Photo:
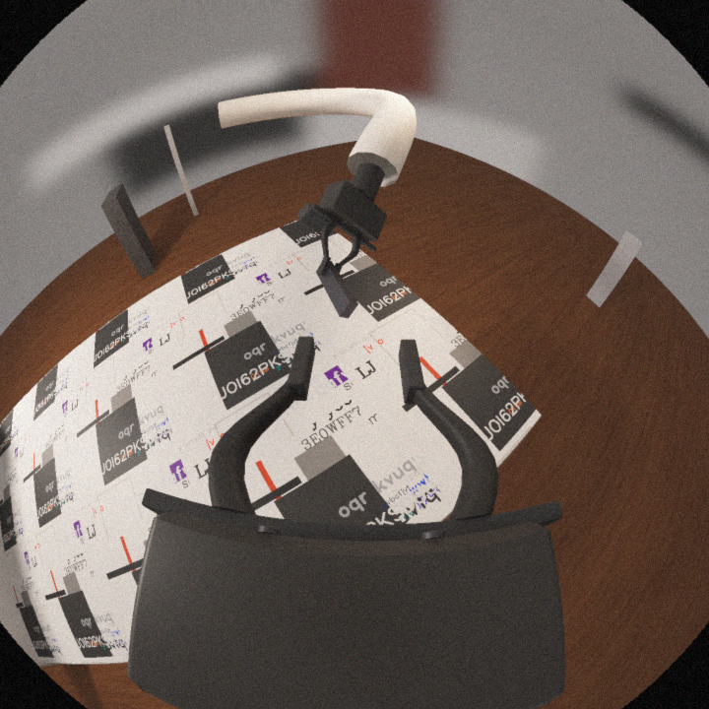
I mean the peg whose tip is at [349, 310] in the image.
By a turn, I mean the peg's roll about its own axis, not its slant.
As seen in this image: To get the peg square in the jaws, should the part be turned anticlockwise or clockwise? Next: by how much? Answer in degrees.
10 degrees clockwise
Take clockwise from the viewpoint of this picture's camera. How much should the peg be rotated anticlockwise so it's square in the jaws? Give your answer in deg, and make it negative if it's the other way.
-10
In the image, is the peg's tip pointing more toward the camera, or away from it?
toward
